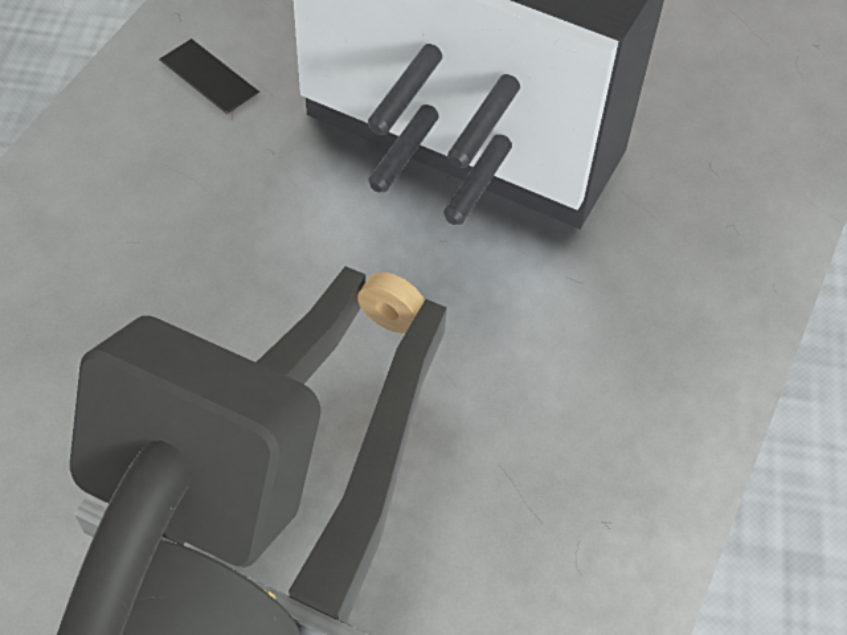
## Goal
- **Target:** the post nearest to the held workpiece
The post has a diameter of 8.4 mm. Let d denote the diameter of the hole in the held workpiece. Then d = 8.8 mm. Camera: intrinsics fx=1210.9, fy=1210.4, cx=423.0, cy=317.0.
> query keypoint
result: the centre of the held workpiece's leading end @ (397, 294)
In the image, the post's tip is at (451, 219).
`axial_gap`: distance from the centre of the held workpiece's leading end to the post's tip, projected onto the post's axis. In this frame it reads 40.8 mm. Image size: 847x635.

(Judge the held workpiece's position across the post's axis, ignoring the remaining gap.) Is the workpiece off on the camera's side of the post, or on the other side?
the camera's side
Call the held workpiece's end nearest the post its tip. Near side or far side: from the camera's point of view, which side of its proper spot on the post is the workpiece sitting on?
Near side
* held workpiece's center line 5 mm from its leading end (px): (390, 305)
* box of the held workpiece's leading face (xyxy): [369, 271, 426, 317]
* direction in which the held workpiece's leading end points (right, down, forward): [0.46, -0.73, 0.51]
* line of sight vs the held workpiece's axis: 59 deg
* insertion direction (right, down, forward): [0.46, -0.73, 0.51]
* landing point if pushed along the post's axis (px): (451, 213)
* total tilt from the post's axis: 0 deg
